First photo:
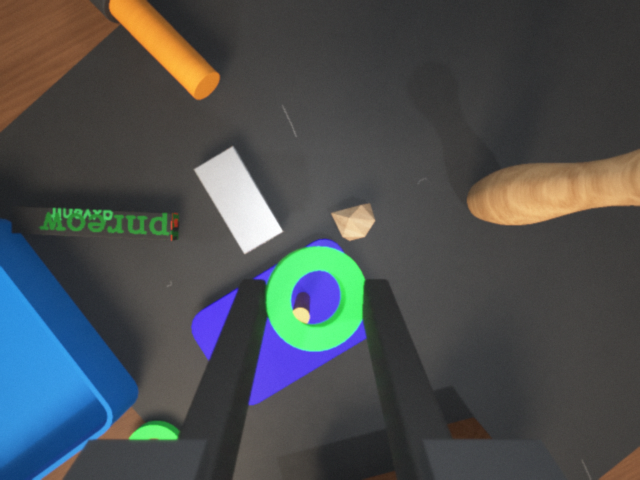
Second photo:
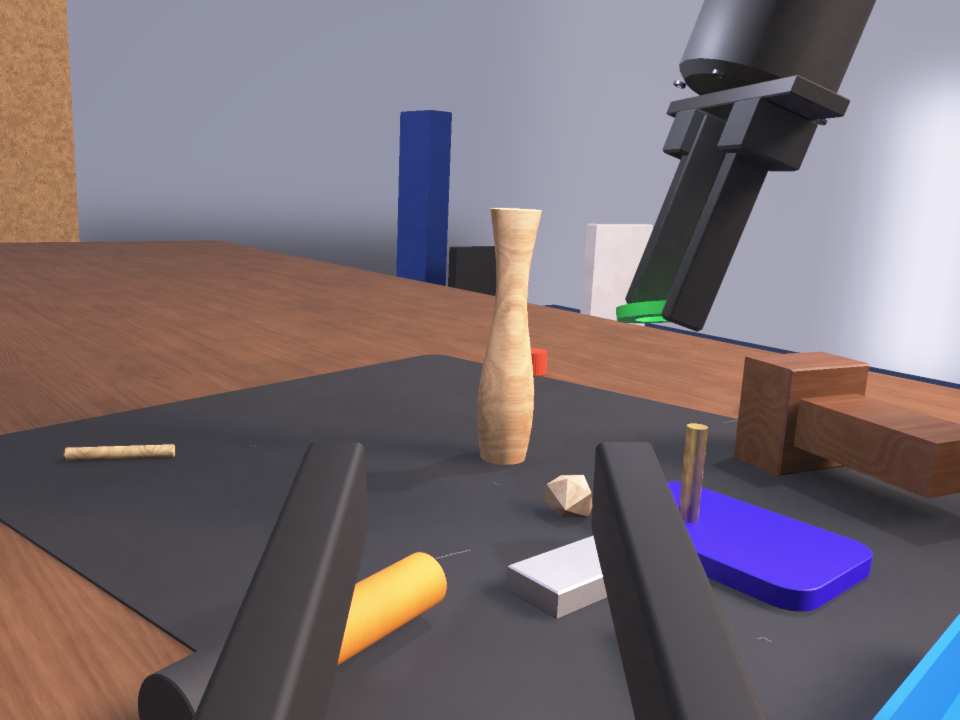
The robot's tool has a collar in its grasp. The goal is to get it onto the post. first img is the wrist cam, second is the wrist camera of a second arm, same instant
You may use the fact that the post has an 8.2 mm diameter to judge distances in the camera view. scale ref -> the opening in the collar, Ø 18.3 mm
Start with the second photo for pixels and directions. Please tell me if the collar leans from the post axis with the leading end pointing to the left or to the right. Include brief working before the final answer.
Leading end at [659, 318]
10 mm back along its center line: [658, 293]
If it were straight, that would be at [661, 293]
The difference has a component of 3.5 px to the left
At about 2.61 px/mm, that's 3.5 / 2.61 = 1.3 mm
Its tail end leans asin(1.3 / 10) = 7° that way, so its leading end points to the right
=> right

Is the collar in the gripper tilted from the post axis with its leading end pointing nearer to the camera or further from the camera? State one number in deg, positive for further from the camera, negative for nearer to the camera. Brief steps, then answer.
If it were straight, the collar would be seen about 82° from end-on
It's seen about 96° from end-on
Its tail end leans 96 - 82 = 14° further from the camera, so its leading end points nearer to the camera
=> -14
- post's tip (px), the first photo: [300, 317]
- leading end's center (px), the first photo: [314, 296]
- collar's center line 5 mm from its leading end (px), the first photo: [318, 298]
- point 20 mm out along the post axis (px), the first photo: [298, 329]
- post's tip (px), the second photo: [697, 426]
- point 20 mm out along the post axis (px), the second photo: [702, 377]
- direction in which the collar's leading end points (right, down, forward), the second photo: [0.03, 1.00, -0.06]
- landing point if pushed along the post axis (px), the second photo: [649, 422]
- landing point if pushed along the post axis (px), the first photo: [314, 277]

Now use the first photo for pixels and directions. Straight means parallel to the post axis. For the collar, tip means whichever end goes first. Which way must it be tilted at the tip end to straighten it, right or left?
right

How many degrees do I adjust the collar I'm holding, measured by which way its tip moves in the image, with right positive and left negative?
16°
